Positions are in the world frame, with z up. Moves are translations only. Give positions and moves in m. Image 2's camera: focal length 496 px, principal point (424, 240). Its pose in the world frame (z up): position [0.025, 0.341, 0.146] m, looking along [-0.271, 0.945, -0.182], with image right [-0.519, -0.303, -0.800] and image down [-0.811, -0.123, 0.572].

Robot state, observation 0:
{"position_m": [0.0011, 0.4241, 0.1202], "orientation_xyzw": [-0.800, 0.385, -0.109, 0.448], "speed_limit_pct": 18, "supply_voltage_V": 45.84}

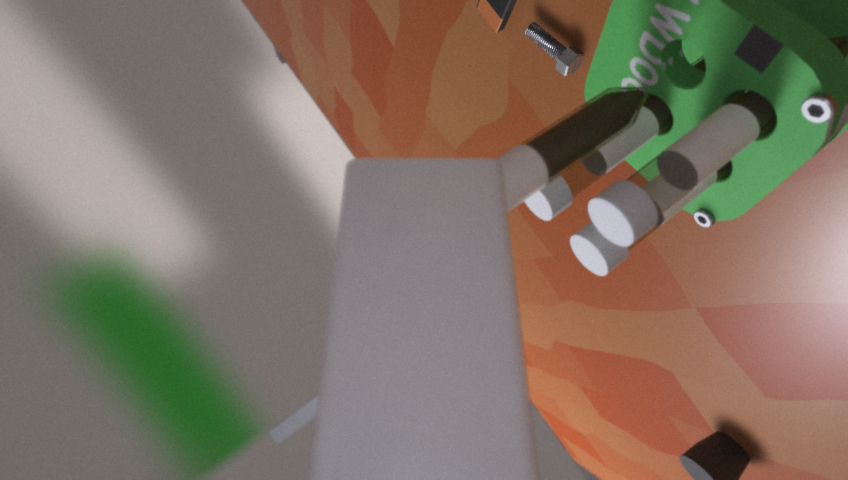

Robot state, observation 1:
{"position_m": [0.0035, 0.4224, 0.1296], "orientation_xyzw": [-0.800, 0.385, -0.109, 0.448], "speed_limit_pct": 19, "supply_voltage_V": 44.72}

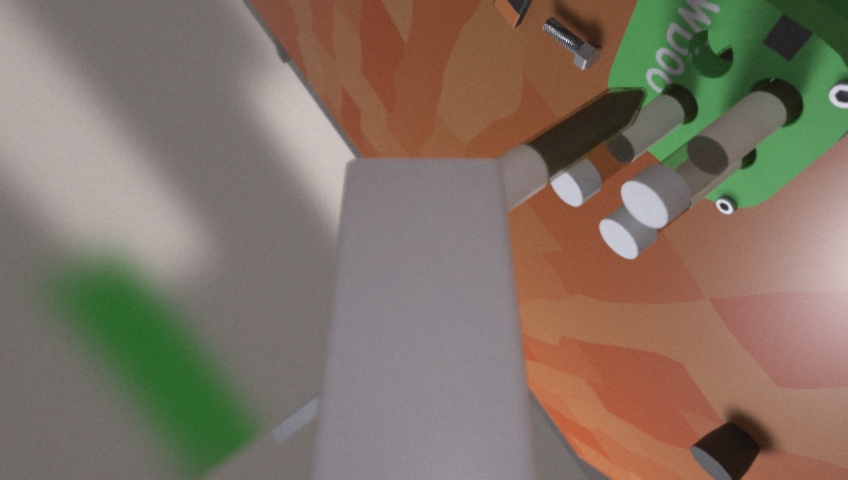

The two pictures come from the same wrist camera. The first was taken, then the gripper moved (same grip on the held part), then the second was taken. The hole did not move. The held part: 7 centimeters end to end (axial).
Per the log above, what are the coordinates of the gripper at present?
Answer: [0.0035, 0.4224, 0.1296]
